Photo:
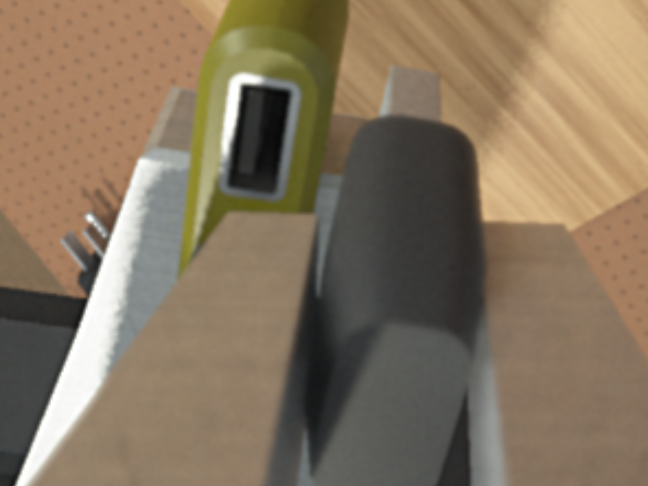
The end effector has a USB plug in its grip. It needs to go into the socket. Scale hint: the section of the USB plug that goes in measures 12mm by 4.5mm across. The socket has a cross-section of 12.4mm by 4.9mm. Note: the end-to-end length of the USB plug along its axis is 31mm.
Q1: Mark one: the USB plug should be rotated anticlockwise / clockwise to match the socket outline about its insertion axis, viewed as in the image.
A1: anticlockwise
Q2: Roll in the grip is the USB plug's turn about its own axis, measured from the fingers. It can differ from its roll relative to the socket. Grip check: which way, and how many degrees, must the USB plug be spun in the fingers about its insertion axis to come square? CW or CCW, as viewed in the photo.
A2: CCW 9.8°
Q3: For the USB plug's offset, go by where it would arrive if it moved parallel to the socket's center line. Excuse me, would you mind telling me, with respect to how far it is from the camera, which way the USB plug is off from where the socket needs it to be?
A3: Too near the camera
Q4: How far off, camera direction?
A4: 4.7 mm too close to the camera.
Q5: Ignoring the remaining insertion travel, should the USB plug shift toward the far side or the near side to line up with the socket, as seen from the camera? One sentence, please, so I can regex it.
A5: It should shift toward the far side.
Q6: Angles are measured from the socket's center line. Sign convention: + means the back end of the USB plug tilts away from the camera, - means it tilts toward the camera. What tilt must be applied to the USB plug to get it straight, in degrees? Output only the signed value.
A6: +3.4
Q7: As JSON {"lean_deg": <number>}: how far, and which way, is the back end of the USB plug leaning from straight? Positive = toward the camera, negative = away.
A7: {"lean_deg": 3.4}
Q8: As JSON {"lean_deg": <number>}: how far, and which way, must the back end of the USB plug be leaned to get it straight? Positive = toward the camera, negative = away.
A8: {"lean_deg": -3.4}
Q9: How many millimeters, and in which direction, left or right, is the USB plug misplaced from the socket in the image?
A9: 12.7 mm, right
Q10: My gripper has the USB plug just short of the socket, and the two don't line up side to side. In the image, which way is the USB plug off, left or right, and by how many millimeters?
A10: Right, 12.7 mm
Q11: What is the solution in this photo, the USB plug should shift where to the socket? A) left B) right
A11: A
